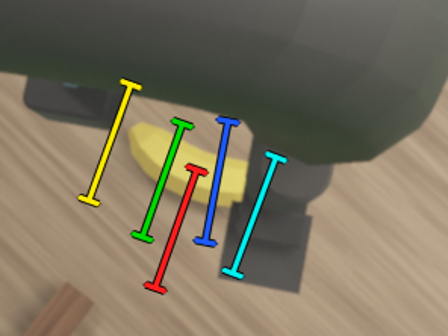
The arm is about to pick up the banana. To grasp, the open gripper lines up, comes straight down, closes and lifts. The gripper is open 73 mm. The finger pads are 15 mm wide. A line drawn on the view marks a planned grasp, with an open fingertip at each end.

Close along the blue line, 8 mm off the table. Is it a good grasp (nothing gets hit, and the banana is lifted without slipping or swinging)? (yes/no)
yes
